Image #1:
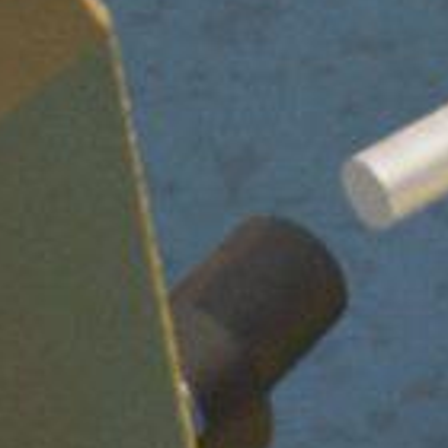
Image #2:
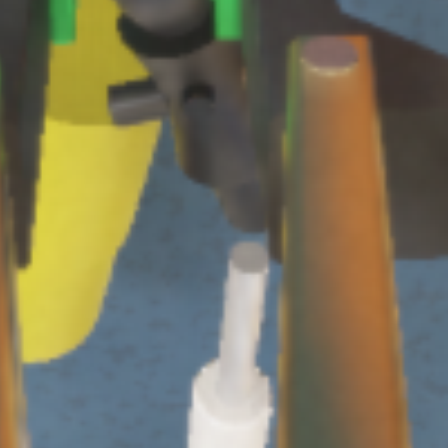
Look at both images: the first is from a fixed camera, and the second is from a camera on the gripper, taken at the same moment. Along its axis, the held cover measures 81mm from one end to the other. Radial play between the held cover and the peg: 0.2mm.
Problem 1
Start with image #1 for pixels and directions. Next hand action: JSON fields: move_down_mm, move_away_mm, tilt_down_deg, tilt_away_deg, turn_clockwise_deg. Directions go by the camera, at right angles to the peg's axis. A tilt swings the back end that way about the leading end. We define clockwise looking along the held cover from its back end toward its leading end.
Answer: {"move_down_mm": -2.1, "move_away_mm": -3.4, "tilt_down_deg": -12, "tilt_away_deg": 15, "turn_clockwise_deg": 0}
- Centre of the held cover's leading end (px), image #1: (291, 271)
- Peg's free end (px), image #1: (367, 194)
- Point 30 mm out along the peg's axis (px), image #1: (11, 390)
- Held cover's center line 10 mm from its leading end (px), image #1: (212, 351)
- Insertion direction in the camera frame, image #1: [0.75, -0.47, 0.46]
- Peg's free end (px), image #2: (249, 257)
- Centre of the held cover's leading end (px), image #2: (257, 204)
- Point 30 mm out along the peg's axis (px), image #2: (268, 102)
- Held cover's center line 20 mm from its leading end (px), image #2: (218, 110)
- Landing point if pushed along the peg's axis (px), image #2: (254, 233)
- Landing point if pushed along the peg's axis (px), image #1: (361, 232)
